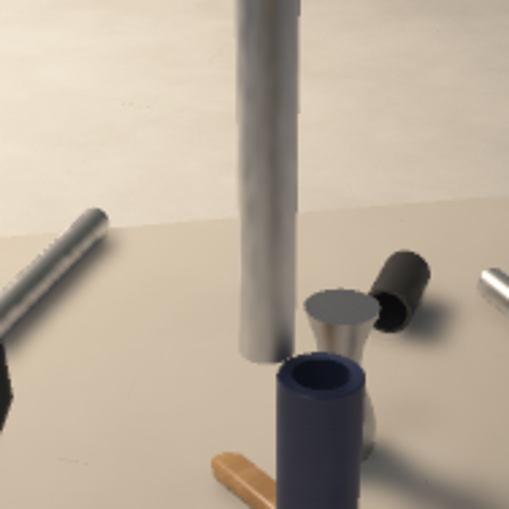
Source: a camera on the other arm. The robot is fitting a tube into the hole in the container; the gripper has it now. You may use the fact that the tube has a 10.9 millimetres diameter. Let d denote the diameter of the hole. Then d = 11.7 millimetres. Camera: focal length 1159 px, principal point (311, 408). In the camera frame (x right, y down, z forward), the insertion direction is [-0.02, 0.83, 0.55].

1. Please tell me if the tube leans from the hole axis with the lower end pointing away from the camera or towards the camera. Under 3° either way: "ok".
ok
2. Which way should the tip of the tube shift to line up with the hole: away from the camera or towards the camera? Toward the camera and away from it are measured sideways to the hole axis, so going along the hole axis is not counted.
towards
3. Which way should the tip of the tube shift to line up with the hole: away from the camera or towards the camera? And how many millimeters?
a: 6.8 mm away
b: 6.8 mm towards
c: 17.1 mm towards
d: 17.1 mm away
b
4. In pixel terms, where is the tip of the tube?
(267, 350)
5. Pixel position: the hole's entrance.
(321, 374)
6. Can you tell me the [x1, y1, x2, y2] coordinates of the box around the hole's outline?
[291, 358, 351, 390]
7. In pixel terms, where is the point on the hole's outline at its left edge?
(291, 373)
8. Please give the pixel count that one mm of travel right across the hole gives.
5.2
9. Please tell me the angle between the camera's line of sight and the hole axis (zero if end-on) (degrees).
58°
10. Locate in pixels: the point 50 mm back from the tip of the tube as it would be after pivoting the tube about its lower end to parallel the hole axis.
(267, 102)
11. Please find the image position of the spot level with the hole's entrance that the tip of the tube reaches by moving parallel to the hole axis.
(267, 355)
